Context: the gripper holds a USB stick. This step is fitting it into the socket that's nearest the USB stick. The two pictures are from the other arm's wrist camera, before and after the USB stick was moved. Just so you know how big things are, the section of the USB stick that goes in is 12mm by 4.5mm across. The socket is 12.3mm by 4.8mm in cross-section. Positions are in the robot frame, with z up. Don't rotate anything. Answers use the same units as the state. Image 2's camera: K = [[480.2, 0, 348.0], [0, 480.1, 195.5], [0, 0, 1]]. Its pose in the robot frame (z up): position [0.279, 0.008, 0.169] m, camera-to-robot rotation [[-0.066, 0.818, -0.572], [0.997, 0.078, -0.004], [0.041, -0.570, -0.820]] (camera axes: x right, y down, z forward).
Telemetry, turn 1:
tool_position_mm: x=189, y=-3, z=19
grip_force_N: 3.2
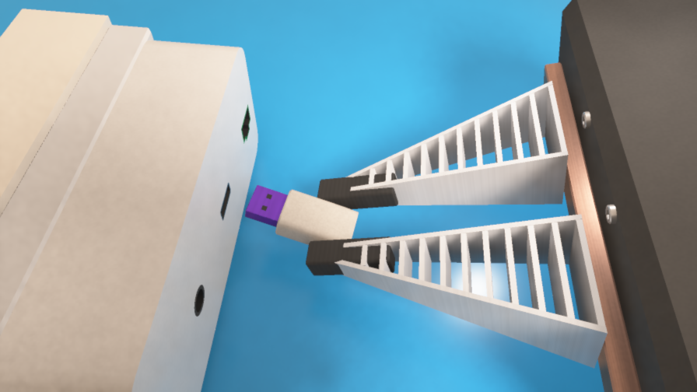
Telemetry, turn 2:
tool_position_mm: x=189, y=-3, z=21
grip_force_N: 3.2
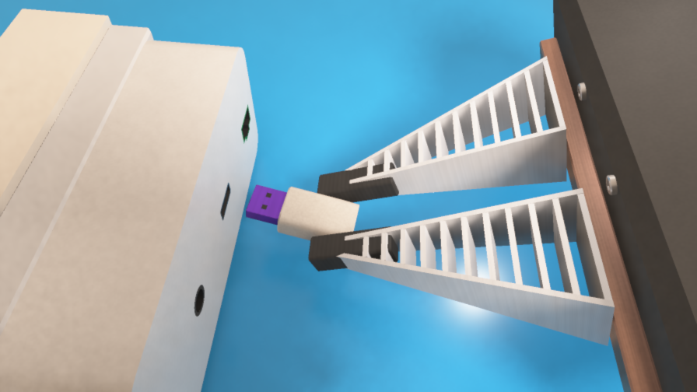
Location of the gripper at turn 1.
x=189, y=-3, z=19
